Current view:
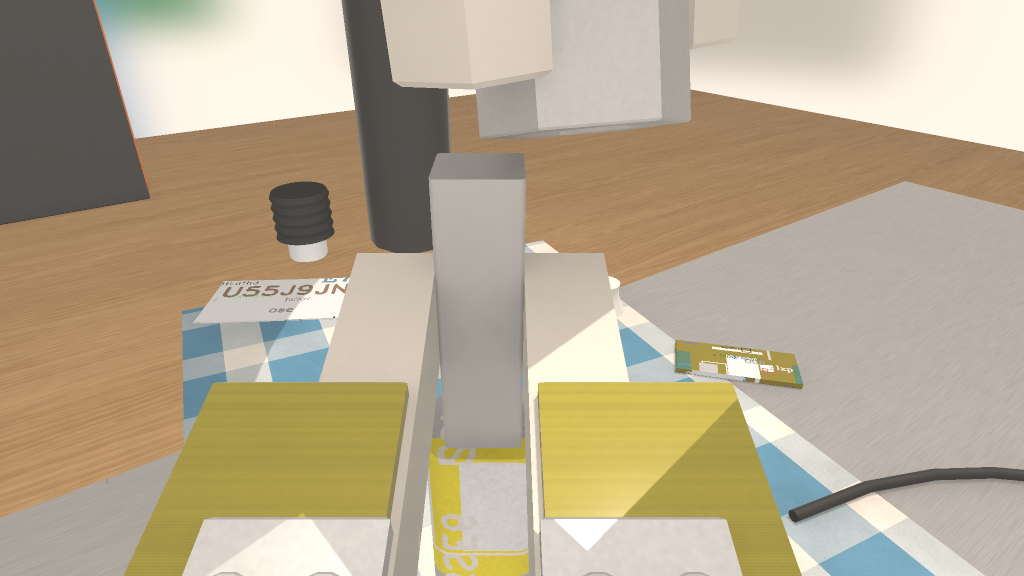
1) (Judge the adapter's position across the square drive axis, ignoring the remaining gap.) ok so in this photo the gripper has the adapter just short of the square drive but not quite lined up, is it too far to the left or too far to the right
too far to the right
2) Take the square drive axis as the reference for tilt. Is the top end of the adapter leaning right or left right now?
Left
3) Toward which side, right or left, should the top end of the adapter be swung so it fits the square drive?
right
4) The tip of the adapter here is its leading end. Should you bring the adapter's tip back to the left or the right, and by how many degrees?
The left, 5°
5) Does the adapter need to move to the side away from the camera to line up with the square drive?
No
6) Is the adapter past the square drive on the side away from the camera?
Yes
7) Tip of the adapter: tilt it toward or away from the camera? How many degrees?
Away, 16°
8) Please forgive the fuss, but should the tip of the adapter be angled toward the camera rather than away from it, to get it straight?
No
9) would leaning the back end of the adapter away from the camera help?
no
